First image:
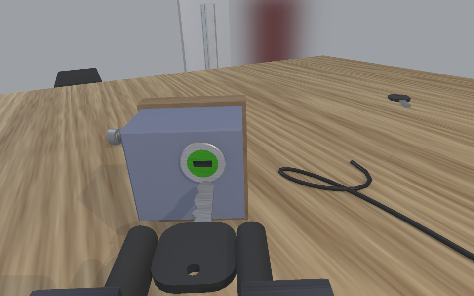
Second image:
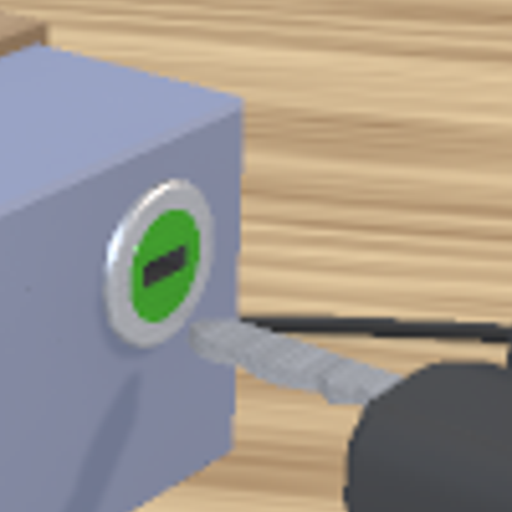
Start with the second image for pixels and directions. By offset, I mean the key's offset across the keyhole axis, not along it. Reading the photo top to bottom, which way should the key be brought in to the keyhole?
Toward the top
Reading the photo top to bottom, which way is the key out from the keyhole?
Toward the bottom
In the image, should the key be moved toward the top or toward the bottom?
Top
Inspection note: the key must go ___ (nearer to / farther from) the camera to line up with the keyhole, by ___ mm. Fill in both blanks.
Nearer to, 4.6 mm
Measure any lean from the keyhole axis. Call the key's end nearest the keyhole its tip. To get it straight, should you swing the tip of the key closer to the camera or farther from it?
farther
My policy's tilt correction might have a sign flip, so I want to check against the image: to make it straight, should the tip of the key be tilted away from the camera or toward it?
The tip should be tilted away from the camera.
